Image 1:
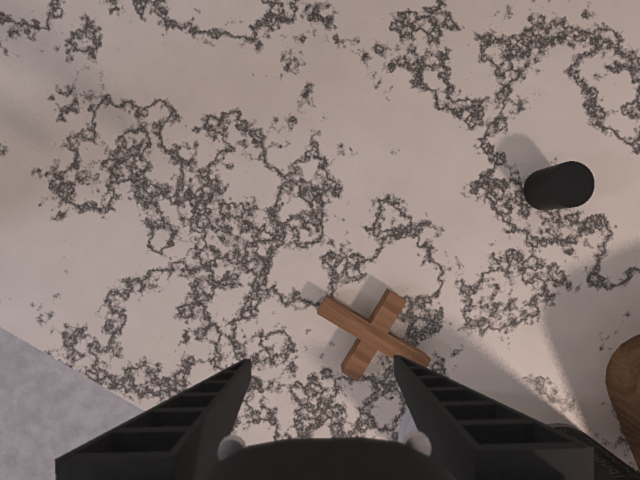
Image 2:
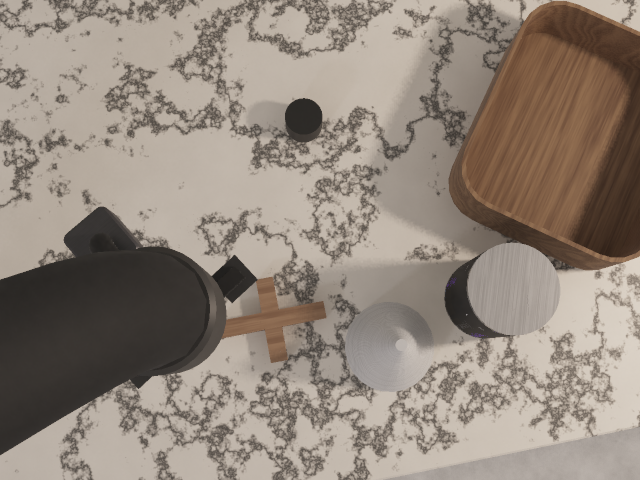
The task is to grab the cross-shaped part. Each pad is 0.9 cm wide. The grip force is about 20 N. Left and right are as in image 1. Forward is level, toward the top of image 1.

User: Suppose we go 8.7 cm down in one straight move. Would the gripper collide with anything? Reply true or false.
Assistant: false
